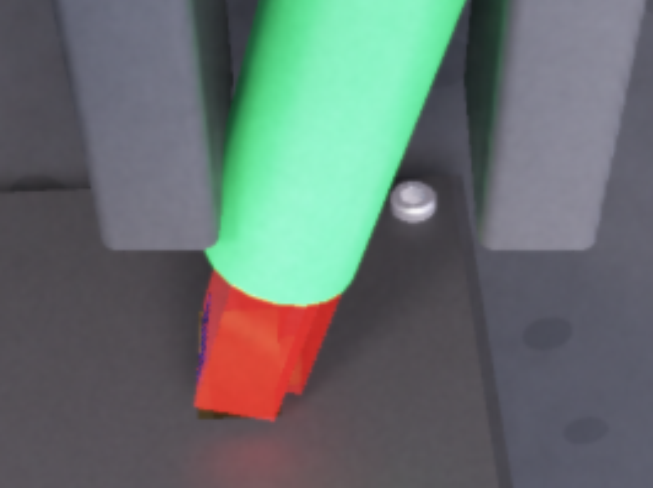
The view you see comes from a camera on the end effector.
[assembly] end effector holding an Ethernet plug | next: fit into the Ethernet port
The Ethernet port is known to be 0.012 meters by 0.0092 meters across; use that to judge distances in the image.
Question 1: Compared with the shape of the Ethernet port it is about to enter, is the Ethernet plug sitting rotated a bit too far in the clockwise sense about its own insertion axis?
Yes

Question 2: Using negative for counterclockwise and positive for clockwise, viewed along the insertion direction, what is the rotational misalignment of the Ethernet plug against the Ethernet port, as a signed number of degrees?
+3.3°

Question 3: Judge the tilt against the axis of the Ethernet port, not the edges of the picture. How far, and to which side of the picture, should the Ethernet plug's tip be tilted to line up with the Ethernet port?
15.9° to the right

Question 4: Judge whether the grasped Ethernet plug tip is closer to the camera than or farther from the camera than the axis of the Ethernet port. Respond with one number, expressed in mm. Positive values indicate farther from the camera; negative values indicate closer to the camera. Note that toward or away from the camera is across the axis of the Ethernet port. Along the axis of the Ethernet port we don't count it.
-1

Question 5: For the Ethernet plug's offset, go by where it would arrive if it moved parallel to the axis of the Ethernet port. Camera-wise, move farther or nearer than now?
Farther

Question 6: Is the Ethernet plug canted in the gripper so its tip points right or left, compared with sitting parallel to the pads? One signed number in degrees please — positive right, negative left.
-15.8

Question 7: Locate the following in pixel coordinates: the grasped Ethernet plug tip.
[237, 362]

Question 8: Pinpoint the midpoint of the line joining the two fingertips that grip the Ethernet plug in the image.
[348, 168]

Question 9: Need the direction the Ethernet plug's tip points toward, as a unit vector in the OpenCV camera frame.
[-0.27, 0.61, 0.74]

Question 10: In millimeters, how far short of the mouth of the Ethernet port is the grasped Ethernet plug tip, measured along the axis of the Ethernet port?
2 mm

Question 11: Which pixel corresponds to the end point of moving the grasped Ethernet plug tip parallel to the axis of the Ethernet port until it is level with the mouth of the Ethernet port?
[238, 374]

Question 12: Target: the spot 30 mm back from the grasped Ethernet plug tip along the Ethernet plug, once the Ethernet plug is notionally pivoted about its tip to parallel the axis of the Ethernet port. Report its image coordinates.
[206, 75]

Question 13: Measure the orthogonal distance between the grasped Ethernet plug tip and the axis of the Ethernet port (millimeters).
1 mm
